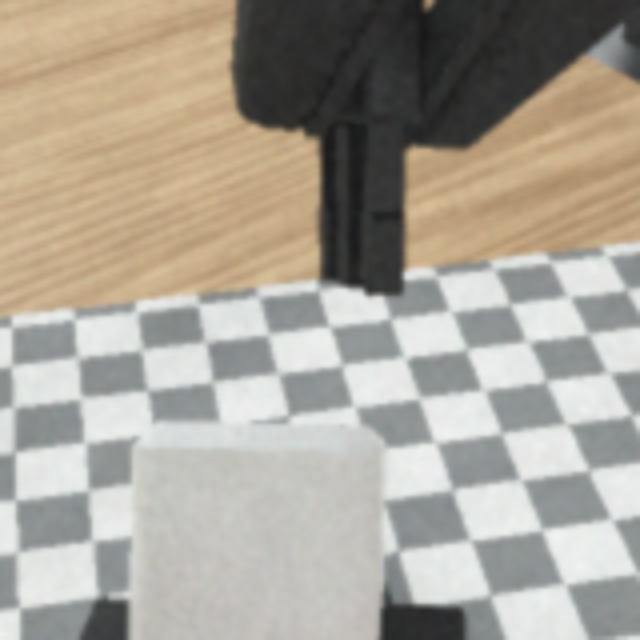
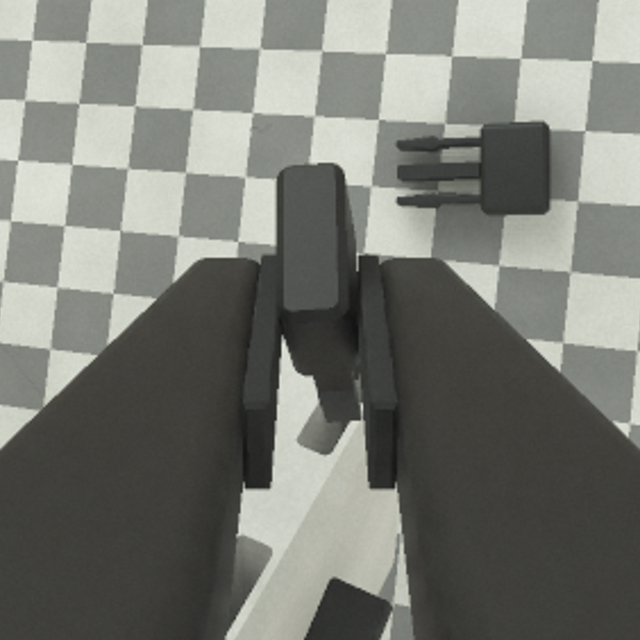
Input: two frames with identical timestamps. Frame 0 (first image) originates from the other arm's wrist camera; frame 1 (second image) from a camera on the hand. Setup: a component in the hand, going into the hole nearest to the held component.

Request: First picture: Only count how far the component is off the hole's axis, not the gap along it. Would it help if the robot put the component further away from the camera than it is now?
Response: Yes
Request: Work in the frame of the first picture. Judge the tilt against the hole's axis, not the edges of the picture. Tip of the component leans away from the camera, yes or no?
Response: Yes
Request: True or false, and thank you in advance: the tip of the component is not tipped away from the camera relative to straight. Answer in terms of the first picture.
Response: False
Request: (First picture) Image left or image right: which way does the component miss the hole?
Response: Image right
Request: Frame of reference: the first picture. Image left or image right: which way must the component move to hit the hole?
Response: Image left
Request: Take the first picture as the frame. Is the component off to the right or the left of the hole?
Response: It's off to the right.
